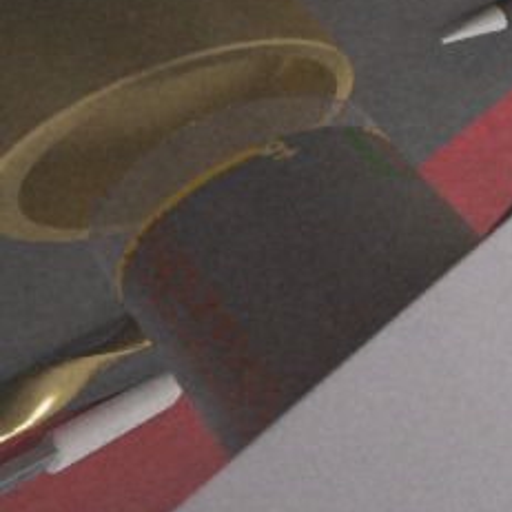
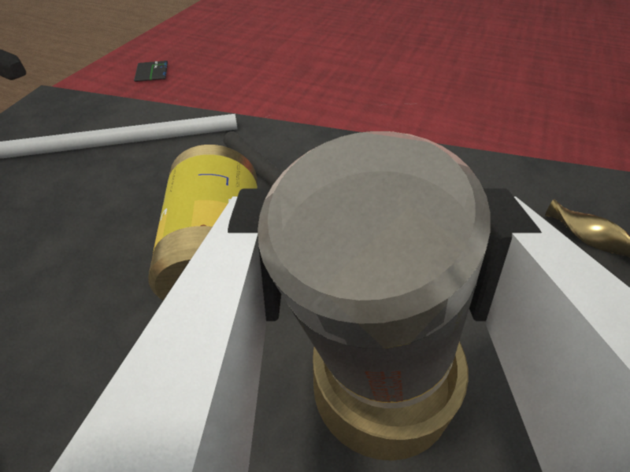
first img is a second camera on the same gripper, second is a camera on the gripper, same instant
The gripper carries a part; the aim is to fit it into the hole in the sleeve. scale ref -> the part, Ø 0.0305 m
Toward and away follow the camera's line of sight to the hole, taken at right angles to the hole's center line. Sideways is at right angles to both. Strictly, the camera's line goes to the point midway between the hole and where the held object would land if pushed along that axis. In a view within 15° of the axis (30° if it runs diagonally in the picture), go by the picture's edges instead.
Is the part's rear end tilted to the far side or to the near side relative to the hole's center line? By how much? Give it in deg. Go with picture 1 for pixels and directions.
Near side, 15°

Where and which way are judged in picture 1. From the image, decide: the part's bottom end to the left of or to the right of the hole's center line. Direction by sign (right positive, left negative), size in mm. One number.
1.1

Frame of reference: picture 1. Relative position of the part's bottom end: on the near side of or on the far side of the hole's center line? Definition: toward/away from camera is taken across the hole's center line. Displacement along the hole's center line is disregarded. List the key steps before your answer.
Picture 1: leading end at [247, 177], hole at [205, 141]
Picture 2: leading end at [387, 342], hole at [389, 357]
Let g be the gap along the axis, d the offset away from picture 1's camera, and s the offset to the right in picture 1
s ≈ 1.1 mm
In picture 1 it looks 6.2 mm out along the axis: 0.9 g + 0.44 d = 6.2
In picture 2 it looks 3.2 mm out along the axis: 0.46 g + 0.8 d + 0.37 s = 3.2
Solving: g = 7.2 mm, d = -0.7 mm
Answer: Near side
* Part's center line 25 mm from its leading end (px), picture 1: [358, 314]
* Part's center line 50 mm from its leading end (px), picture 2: [370, 230]
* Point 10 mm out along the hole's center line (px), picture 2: [395, 337]
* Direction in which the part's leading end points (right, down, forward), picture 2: [0.18, 0.53, 0.83]
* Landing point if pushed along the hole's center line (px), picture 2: [384, 356]
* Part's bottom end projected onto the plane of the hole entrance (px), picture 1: [213, 134]
